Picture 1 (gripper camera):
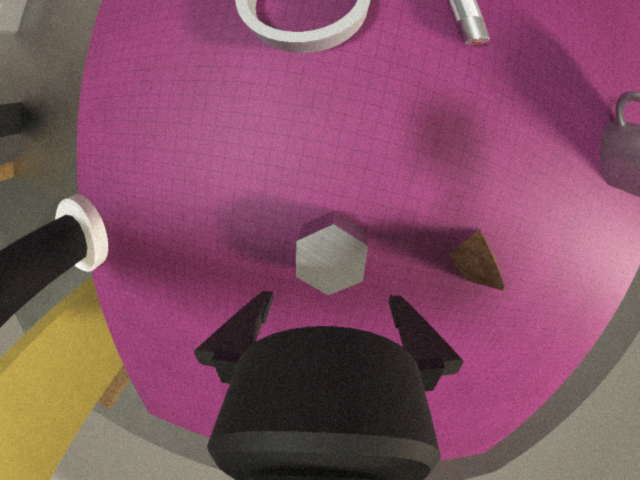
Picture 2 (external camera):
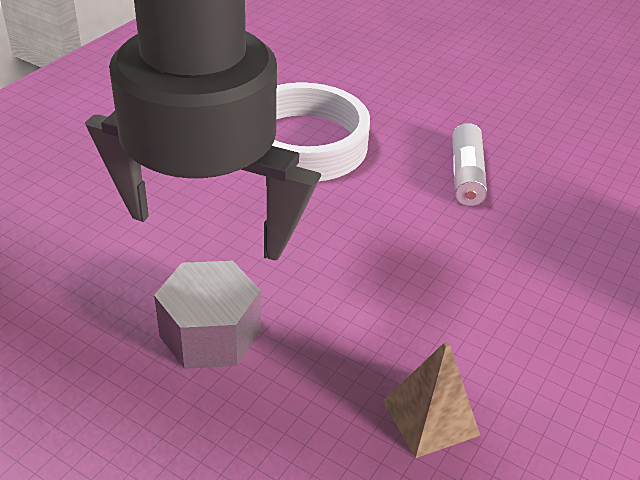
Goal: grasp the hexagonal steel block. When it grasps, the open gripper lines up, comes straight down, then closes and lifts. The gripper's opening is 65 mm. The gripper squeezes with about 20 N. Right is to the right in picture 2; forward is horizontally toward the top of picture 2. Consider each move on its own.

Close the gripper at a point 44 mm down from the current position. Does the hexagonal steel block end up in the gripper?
Yes

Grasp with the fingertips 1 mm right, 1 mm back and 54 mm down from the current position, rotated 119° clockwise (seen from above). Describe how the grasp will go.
It's held firmly, and lifts cleanly.

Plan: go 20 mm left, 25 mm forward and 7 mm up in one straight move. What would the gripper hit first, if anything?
Nothing

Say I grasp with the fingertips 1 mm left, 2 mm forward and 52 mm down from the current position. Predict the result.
It's held firmly, and lifts cleanly.

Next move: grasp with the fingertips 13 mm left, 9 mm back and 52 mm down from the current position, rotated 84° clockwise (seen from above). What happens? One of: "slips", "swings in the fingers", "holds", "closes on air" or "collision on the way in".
collision on the way in

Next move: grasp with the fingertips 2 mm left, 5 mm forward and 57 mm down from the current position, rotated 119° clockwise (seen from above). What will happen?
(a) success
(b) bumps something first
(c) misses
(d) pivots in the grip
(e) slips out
a

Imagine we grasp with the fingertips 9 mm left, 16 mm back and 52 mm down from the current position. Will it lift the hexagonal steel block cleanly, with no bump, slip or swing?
No

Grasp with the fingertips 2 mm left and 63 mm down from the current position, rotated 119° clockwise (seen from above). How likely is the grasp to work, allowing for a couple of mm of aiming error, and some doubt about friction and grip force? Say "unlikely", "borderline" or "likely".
likely

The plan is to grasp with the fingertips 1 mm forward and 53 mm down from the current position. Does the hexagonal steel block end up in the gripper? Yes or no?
Yes

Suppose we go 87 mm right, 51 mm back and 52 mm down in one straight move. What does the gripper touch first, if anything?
The wooden pyramid

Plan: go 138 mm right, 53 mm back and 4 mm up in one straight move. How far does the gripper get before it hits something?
All the way

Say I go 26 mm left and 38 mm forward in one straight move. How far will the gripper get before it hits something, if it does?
All the way
